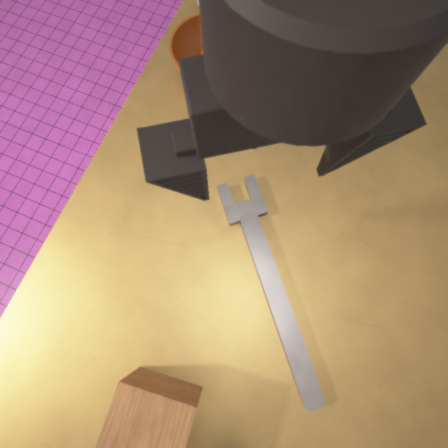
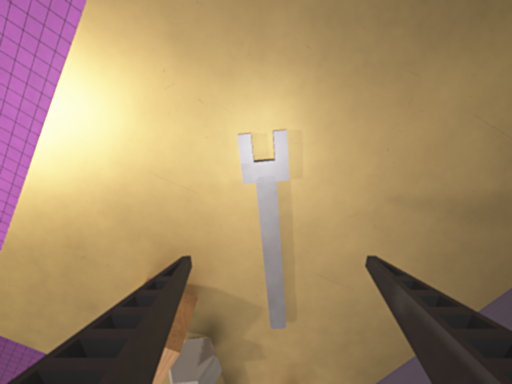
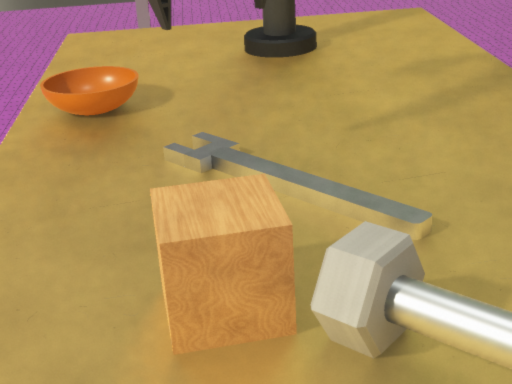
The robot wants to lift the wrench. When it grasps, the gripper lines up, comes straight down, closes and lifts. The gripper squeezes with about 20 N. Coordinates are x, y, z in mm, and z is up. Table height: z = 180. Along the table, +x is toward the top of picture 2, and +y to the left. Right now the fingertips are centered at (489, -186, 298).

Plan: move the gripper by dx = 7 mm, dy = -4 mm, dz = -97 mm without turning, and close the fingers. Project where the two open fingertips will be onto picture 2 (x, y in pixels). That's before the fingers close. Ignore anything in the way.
(227, 184) and (319, 184)

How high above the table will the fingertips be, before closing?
21 mm

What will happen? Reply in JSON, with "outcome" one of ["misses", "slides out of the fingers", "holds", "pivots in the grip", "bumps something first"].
{"outcome": "misses"}
